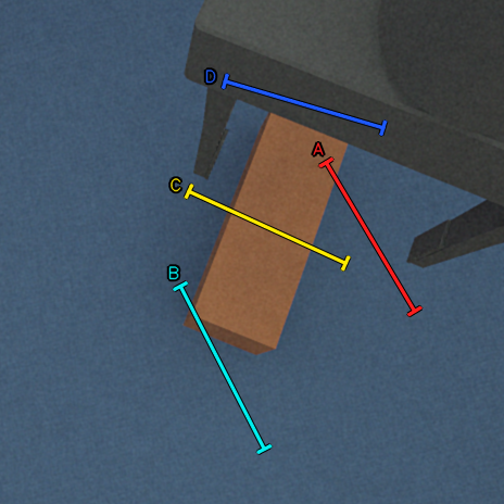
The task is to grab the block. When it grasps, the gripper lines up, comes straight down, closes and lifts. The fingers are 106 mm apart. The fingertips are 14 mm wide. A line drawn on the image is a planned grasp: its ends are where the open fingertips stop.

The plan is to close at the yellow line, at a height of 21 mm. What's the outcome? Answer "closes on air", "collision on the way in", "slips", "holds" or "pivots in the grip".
holds
